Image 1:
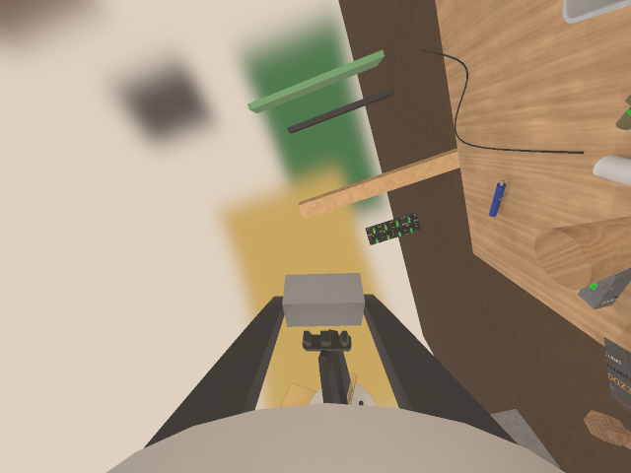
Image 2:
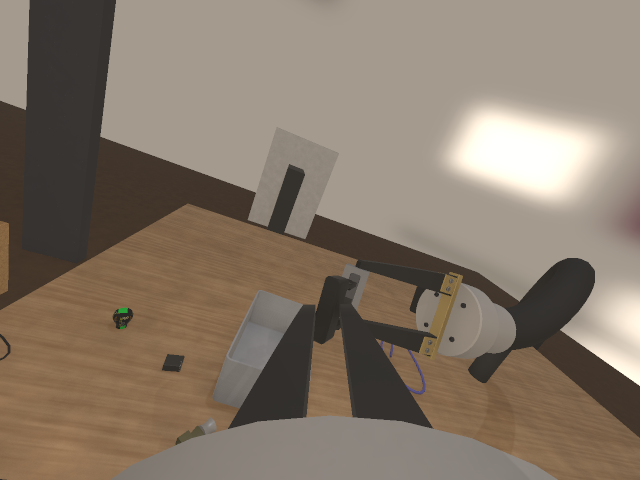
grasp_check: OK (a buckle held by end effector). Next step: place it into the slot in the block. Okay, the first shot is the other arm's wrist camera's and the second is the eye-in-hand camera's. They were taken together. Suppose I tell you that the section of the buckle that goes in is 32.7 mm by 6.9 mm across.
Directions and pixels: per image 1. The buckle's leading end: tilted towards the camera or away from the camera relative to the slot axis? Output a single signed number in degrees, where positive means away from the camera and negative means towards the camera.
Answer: -15.6

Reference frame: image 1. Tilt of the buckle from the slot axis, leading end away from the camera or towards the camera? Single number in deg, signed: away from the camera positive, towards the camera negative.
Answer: -15.6

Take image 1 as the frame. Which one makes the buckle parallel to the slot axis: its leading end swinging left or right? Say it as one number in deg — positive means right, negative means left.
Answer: +2.6

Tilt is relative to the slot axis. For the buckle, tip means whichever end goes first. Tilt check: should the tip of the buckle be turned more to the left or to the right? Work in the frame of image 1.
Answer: right

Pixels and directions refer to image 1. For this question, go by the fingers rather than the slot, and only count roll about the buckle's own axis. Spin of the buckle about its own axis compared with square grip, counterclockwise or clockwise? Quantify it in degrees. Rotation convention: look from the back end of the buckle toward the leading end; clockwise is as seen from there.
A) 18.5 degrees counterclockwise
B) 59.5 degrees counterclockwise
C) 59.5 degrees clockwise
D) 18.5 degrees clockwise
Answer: D

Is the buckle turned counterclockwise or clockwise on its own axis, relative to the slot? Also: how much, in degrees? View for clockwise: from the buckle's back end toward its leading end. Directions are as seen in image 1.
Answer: 2.3 degrees counterclockwise
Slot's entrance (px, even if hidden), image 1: (324, 311)
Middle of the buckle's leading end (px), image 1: (325, 335)
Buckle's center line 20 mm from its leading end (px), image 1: (326, 341)
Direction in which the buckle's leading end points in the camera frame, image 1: [-0.08, -0.53, -0.84]
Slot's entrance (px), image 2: (348, 294)
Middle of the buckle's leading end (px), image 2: (346, 302)
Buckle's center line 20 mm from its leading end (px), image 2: (334, 306)
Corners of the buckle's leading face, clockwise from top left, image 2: (347, 279), (357, 282), (344, 325), (335, 321)
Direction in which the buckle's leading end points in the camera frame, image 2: [0.43, 0.09, 0.90]
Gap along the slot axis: 30.6 mm
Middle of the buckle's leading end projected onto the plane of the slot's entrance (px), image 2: (348, 294)
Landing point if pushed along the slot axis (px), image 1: (324, 311)

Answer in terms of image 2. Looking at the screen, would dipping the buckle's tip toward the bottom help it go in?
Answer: No

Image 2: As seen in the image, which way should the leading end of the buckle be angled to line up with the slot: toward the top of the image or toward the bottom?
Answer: top
